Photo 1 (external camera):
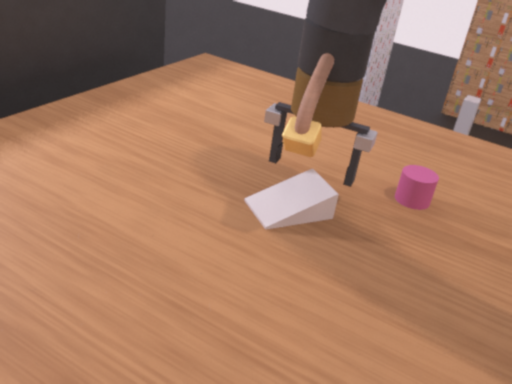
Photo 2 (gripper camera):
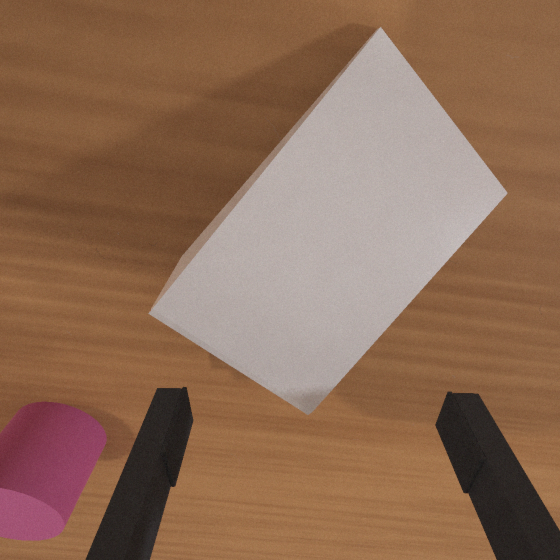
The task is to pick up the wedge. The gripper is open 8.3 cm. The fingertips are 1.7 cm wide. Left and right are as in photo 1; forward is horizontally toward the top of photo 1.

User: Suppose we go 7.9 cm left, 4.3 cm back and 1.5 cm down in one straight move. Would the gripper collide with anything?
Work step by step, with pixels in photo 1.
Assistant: Path of the gripper's tip: (310, 171) to (241, 194)
Height above the table: 2.5 cm to 1.0 cm
After 2.4 cm, a finger hits the wedge at (327, 183).
Answer: Yes.
